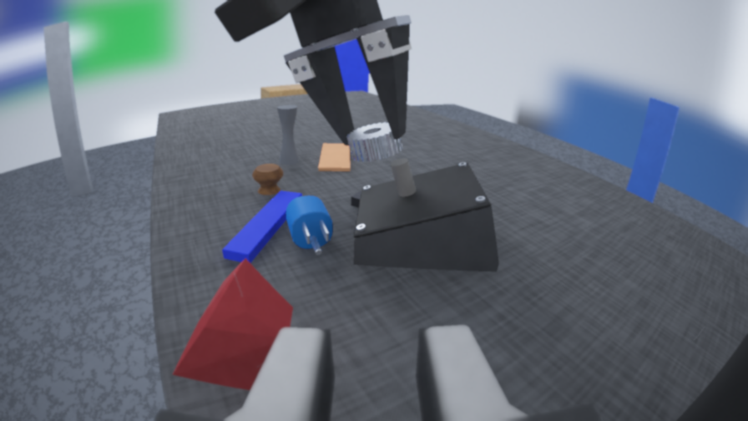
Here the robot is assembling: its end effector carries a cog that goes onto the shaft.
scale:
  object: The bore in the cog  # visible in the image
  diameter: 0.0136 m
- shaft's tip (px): [399, 162]
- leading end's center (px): [377, 151]
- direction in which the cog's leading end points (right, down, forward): [0.21, 0.86, 0.47]
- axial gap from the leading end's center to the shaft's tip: 9.7 mm
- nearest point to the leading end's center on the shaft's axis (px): [395, 149]
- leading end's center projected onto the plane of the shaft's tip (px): [380, 163]

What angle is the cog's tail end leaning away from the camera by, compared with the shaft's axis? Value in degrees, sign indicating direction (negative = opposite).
-2

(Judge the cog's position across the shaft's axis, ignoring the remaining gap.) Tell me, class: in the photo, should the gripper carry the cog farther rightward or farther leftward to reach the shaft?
It should carry it farther rightward.

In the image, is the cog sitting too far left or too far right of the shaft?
Left

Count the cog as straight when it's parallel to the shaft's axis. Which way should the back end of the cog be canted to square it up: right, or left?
It should be canted left.

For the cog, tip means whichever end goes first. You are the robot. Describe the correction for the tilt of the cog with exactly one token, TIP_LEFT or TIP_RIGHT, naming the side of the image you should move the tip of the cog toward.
TIP_RIGHT

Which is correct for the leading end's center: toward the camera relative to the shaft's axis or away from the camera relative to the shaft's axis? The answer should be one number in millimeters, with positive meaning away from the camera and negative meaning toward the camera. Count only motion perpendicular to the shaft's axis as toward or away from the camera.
7.5

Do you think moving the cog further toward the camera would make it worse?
No
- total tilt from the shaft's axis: 4°
